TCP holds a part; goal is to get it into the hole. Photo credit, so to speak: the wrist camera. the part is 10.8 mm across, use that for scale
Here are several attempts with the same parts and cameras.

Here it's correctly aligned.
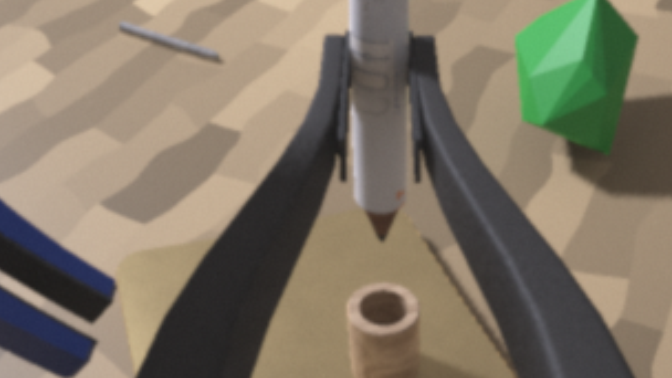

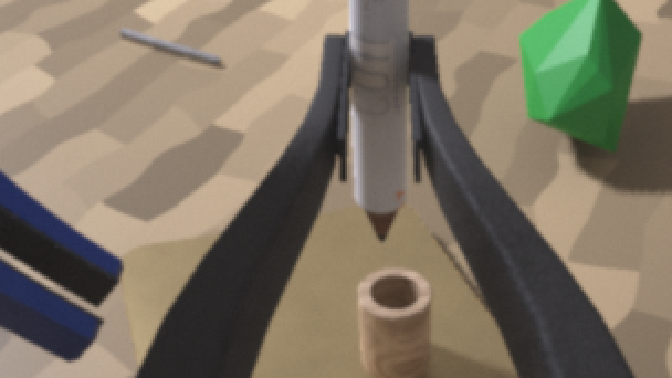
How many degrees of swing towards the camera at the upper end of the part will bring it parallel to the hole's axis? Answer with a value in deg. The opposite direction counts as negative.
-3
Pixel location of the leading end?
(382, 240)
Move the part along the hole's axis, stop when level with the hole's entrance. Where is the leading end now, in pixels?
(383, 294)
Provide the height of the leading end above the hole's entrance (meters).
0.0179 m

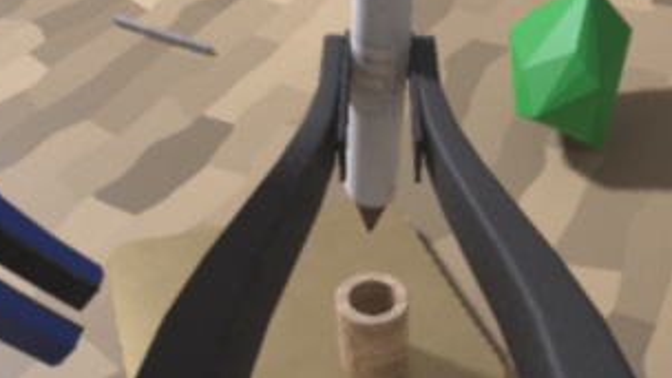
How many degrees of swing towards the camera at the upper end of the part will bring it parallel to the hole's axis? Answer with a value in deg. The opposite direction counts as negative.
-4
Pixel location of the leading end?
(369, 230)
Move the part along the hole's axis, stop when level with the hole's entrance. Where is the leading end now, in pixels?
(372, 289)
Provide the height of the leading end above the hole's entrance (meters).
0.0210 m

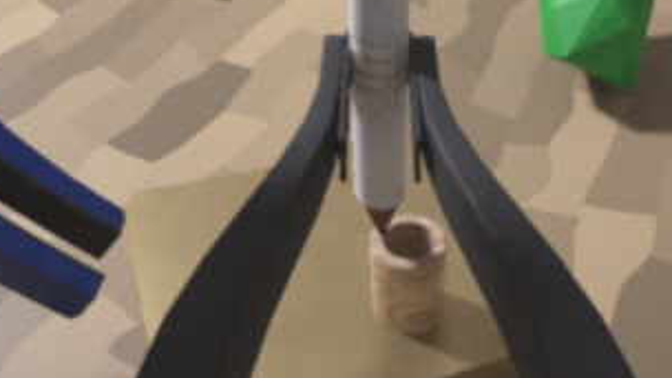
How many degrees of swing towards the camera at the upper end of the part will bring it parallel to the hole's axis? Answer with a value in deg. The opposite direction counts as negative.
0
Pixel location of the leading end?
(381, 234)
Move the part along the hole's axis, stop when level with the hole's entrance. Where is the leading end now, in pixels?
(382, 241)
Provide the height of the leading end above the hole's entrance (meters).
0.0023 m
